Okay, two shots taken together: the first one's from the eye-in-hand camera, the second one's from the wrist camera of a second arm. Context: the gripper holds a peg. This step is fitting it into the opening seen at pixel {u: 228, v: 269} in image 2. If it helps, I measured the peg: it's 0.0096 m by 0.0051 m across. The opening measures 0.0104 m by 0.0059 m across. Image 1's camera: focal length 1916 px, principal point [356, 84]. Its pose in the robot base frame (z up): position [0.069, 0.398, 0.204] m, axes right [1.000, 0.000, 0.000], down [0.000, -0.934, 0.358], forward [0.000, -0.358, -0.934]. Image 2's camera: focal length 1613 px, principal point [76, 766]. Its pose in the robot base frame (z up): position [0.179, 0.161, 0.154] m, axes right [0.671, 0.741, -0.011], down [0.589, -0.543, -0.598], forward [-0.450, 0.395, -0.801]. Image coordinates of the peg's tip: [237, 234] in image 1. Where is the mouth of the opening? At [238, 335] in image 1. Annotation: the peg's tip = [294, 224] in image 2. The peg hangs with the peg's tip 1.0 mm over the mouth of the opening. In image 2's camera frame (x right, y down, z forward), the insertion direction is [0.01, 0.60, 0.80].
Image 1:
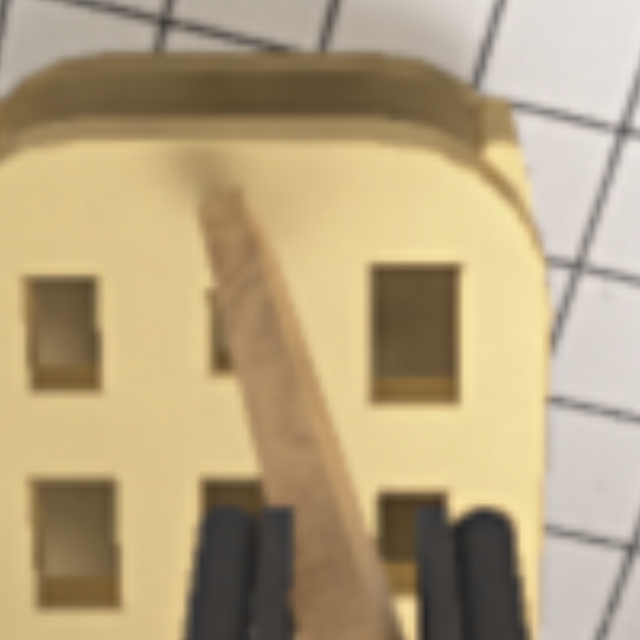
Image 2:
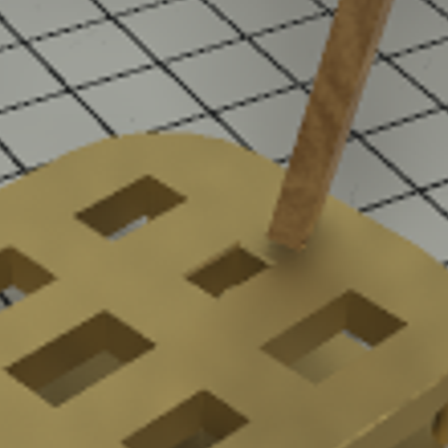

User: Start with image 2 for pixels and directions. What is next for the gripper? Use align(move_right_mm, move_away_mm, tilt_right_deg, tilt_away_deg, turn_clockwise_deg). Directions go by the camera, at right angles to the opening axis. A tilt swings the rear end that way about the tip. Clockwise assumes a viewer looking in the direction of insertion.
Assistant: align(-8.4, -9.5, -10, 3, 25)
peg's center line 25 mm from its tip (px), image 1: [265, 332]
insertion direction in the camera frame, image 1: [0.00, -0.36, 0.93]
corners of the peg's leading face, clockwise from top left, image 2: [288, 198], [322, 211], [300, 251], [266, 237]
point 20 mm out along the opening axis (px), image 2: [238, 133]
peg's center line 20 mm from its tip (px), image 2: [335, 96]
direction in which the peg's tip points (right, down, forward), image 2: [-0.15, 0.53, 0.84]
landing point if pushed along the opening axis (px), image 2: [293, 231]
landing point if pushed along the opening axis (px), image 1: [237, 230]

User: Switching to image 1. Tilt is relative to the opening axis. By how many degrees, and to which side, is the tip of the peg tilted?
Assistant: 9° to the left

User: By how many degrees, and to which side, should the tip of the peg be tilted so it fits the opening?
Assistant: 9° to the right

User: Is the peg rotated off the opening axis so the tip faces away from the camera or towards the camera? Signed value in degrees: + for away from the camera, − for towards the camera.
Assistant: 5
